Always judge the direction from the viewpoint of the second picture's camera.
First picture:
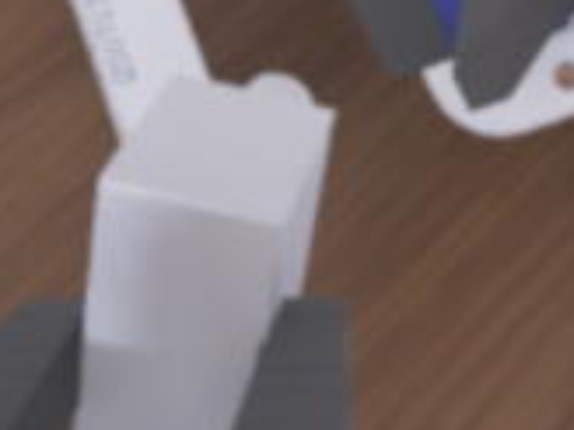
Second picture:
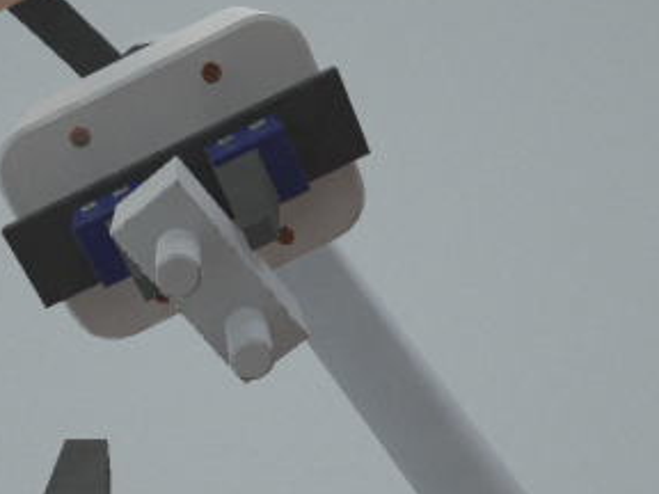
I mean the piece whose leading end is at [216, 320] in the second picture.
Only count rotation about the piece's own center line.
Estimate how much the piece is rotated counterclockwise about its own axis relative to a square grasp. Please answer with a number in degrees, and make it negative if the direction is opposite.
14
